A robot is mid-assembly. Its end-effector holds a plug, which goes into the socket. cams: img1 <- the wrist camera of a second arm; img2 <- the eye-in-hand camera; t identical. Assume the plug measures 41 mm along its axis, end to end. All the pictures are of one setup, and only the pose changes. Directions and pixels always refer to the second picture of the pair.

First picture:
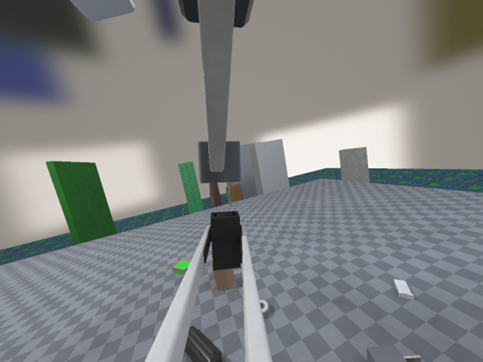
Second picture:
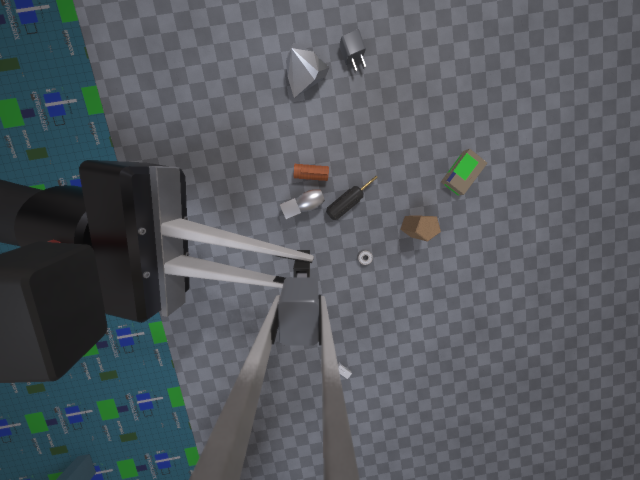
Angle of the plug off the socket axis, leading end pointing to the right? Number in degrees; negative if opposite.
0

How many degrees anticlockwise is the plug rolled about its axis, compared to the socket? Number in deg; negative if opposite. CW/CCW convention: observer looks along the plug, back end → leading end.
0

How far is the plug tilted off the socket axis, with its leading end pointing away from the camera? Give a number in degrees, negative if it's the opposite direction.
0

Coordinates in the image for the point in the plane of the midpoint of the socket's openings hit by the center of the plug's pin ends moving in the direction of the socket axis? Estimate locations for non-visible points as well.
(302, 278)

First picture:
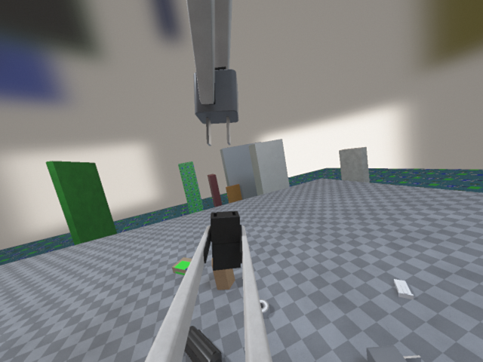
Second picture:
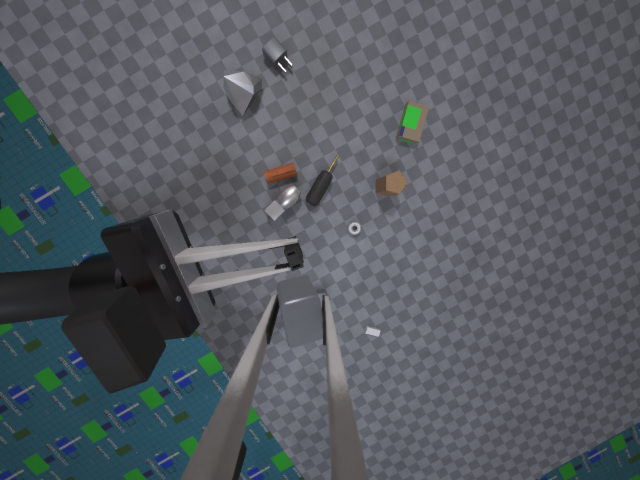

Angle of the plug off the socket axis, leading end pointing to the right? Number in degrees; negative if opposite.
-9

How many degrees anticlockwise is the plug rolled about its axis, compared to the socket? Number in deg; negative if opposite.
-11

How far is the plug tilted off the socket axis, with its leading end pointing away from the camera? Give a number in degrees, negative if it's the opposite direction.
3

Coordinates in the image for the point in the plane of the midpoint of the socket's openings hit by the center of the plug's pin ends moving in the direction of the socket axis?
(292, 257)

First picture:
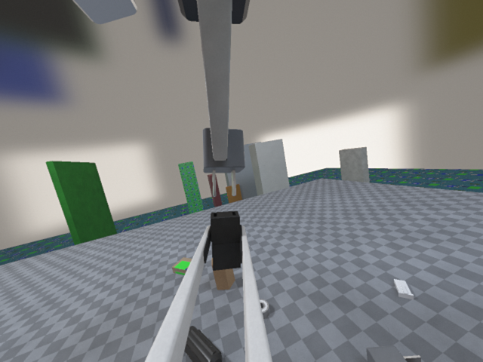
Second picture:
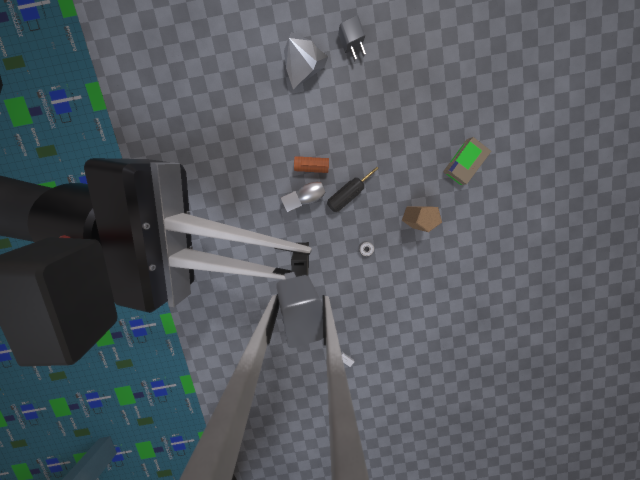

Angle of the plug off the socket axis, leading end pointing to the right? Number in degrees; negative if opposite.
-16

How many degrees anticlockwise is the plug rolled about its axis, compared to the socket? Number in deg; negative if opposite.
5

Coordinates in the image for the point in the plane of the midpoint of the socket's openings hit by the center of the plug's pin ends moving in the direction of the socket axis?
(292, 272)

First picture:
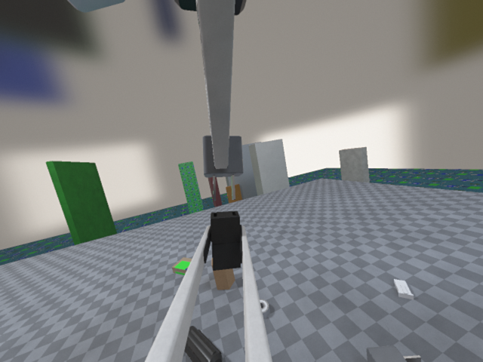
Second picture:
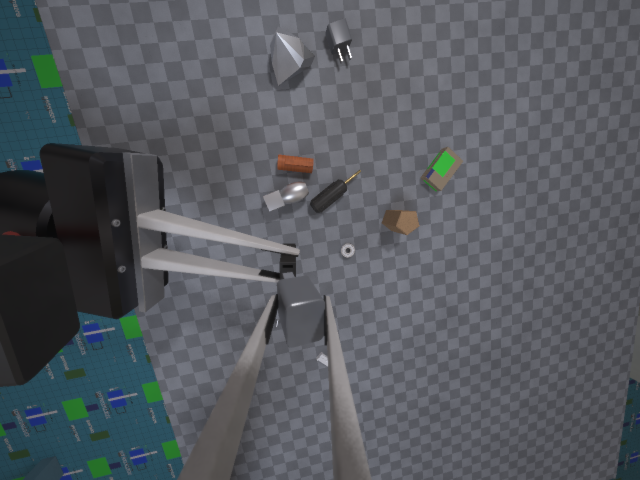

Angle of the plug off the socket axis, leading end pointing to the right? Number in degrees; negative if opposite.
-14

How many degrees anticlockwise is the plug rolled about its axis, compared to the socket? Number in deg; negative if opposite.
2

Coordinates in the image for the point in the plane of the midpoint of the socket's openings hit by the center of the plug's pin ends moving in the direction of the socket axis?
(288, 274)

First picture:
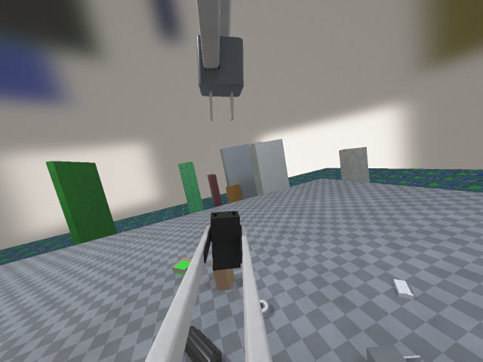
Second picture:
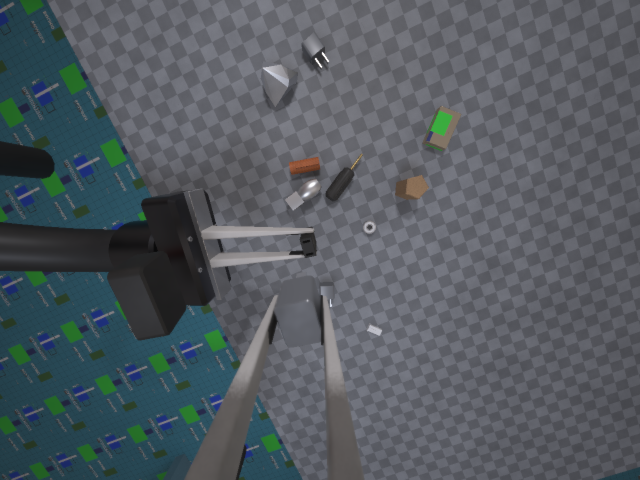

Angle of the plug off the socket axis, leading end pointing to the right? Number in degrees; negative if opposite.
0

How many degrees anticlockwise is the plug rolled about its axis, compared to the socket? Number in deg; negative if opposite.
0

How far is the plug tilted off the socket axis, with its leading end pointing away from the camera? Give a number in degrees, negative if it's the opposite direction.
0

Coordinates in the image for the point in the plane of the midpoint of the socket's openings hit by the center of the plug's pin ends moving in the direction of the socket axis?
(308, 248)

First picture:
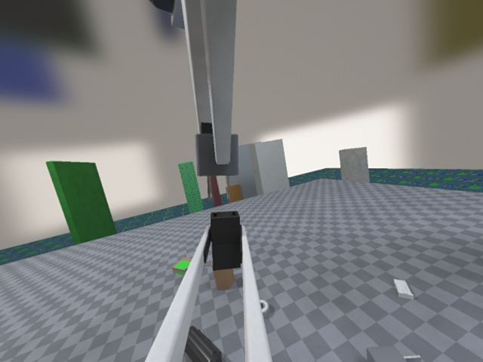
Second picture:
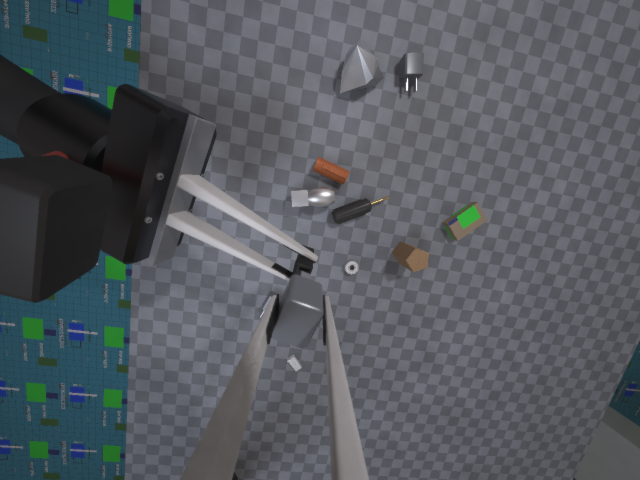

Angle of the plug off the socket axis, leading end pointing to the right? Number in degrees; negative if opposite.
0

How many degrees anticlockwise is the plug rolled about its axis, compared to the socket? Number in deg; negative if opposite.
-2

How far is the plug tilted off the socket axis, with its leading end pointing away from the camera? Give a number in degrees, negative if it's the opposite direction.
-1

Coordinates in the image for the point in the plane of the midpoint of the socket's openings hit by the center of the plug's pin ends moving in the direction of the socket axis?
(303, 273)
